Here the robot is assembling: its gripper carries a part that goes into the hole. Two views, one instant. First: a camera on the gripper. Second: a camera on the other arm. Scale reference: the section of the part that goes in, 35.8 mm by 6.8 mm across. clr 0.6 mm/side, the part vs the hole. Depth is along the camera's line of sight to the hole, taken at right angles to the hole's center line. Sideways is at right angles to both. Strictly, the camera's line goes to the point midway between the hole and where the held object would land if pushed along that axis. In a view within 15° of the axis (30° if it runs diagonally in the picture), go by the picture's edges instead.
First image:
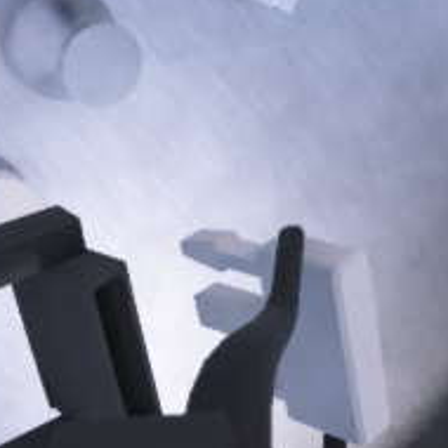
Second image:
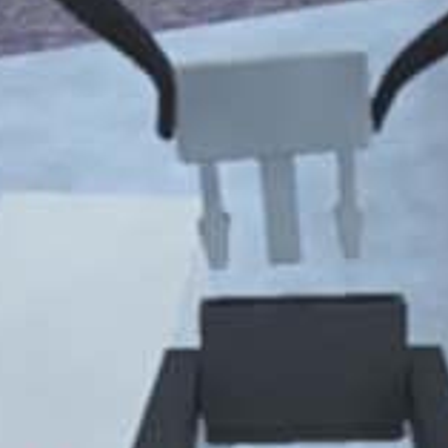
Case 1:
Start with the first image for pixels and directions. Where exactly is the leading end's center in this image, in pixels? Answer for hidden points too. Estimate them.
(206, 302)
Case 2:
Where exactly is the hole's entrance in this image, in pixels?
(127, 359)
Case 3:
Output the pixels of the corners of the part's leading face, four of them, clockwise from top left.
(179, 241), (203, 227), (232, 358), (210, 373)
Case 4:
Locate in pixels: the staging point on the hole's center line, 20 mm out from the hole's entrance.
(201, 389)
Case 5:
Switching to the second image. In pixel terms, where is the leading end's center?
(285, 260)
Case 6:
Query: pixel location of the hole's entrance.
(302, 300)
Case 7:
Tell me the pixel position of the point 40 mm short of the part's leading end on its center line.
(268, 66)
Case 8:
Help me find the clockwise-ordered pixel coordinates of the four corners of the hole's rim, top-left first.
(208, 298), (394, 294), (399, 303), (206, 307)
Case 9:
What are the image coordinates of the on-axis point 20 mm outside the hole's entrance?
(300, 197)
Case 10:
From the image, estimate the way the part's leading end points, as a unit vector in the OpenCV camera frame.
[0.08, 0.93, 0.35]
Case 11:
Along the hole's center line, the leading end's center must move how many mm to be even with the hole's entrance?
4 mm
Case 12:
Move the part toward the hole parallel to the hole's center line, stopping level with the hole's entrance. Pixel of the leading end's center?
(286, 279)
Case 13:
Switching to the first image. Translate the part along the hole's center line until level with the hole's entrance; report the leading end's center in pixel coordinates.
(192, 297)
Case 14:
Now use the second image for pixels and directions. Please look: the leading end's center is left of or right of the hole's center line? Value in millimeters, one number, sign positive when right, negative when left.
-3
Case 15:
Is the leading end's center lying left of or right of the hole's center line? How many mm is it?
Left, 3 mm
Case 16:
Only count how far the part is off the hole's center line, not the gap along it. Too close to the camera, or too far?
Too far.
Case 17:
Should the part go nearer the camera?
Yes
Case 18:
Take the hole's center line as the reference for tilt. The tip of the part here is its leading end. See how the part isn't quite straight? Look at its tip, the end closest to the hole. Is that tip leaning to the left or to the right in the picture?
Right
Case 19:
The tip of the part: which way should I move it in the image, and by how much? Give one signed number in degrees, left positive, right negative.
4°
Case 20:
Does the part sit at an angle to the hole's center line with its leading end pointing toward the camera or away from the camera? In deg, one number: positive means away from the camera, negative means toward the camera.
5
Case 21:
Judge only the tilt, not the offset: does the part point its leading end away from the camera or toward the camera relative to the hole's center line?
Away
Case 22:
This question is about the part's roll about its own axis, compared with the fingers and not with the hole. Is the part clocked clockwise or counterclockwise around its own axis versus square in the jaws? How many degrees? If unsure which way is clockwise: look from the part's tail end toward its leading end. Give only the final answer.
Clockwise, 10°
